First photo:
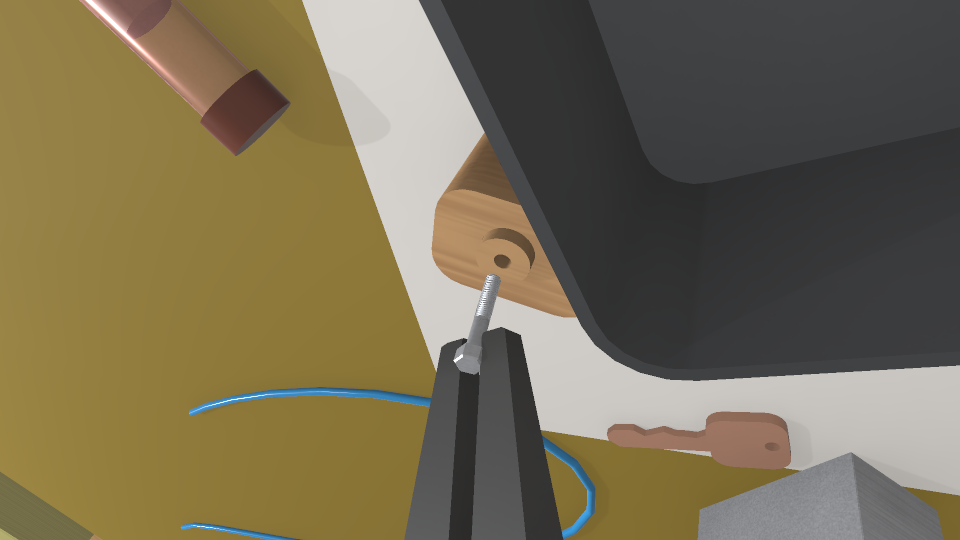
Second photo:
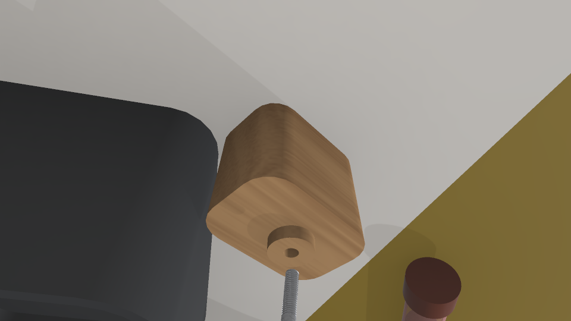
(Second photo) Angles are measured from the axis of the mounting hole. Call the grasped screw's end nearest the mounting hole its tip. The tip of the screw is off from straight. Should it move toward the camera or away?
toward
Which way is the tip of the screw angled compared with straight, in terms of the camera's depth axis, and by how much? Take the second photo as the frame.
Away from the camera, 6°
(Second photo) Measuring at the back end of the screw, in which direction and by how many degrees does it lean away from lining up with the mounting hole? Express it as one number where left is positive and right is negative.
+4°
